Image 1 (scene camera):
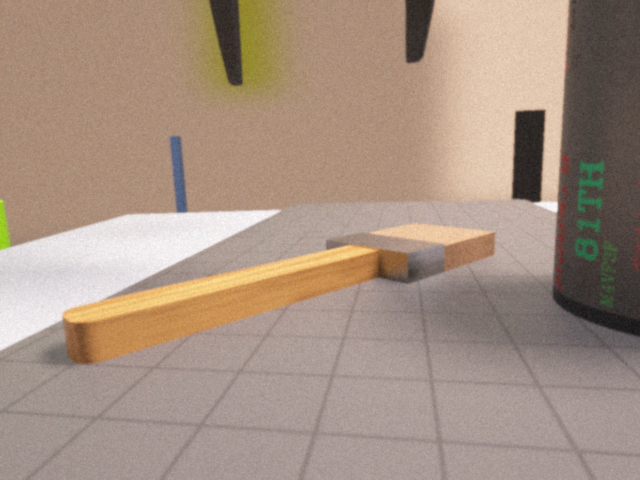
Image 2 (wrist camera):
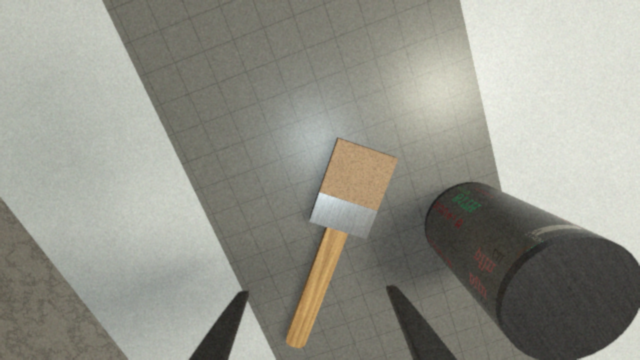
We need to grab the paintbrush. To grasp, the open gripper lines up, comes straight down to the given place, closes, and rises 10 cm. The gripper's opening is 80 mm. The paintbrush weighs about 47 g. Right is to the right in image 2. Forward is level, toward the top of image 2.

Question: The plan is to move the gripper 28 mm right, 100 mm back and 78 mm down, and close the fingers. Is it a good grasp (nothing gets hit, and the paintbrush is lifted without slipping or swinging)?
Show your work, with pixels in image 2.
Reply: Open fingertips: (303, 337) and (389, 333)
Their height above the table: 9 mm
Way in: a finger hits the paintbrush at (302, 338).
Answer: No.
